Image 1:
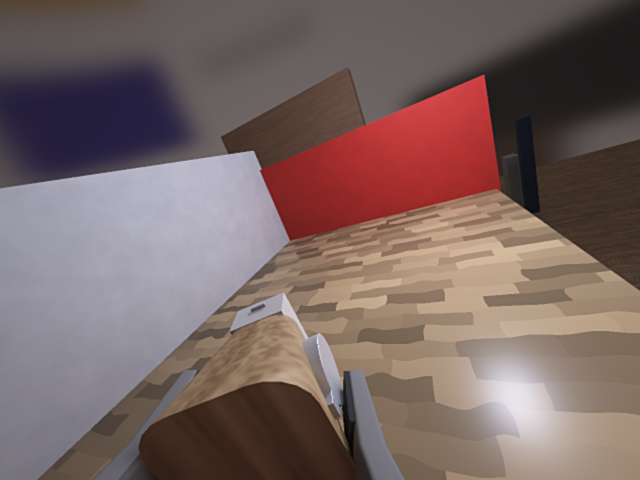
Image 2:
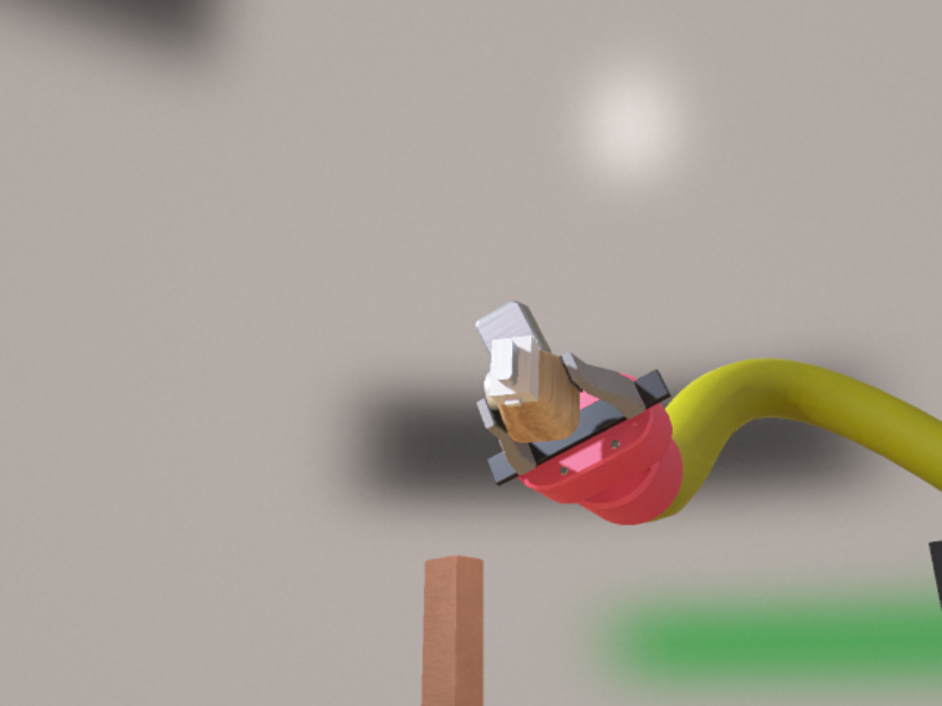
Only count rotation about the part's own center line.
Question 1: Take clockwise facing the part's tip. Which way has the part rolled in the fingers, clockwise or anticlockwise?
clockwise
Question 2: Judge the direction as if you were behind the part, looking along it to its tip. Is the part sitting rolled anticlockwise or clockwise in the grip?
anticlockwise
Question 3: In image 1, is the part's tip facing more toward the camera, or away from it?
away
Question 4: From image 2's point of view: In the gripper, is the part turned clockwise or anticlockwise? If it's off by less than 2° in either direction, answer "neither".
clockwise
